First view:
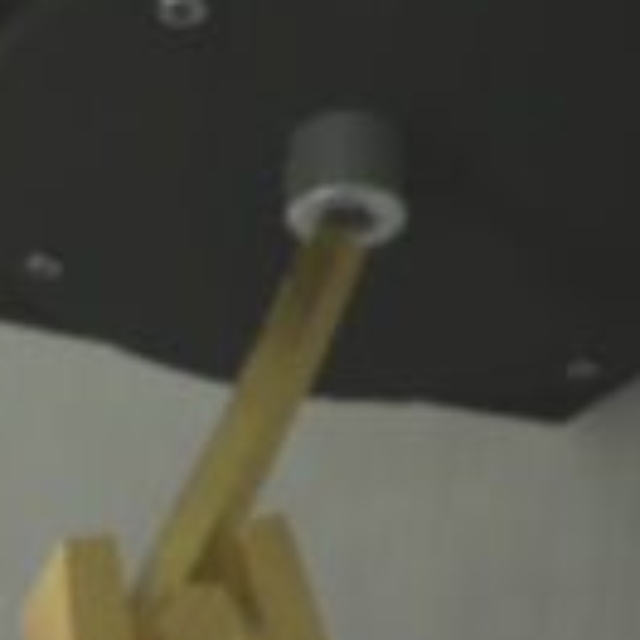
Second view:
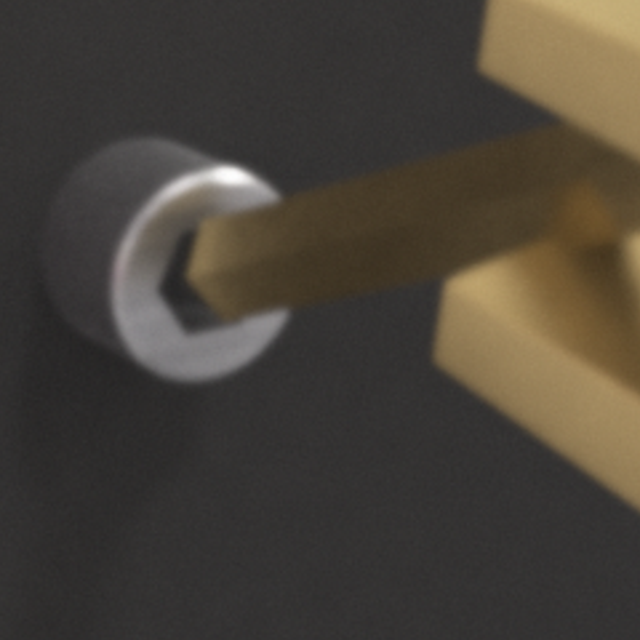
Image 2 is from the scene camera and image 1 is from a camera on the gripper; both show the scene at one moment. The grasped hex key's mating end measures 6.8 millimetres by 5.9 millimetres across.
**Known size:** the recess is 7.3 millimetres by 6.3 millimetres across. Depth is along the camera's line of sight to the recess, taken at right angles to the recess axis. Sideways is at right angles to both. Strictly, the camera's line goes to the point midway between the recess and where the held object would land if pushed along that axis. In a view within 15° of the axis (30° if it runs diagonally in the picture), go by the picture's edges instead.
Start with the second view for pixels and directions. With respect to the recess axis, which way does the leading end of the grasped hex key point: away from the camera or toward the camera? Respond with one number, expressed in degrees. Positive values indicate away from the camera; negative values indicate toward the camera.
12

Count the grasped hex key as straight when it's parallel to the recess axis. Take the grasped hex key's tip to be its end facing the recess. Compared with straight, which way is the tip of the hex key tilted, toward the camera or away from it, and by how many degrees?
Away from the camera, 12°

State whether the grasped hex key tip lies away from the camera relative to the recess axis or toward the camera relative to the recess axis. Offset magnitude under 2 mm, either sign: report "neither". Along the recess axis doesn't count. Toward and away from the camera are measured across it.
neither

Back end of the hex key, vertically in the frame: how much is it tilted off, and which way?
17°, up

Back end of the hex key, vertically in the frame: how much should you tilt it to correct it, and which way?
17°, down
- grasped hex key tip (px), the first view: [336, 241]
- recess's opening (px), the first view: [347, 221]
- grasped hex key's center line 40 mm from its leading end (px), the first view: [167, 593]
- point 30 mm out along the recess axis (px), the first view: [336, 508]
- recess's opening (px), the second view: [211, 278]
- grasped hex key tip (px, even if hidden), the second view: [237, 267]
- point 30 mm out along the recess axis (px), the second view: [510, 422]
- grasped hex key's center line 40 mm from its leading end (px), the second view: [622, 173]
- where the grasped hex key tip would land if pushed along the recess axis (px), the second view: [213, 255]
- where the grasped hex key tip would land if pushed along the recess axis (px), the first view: [336, 218]
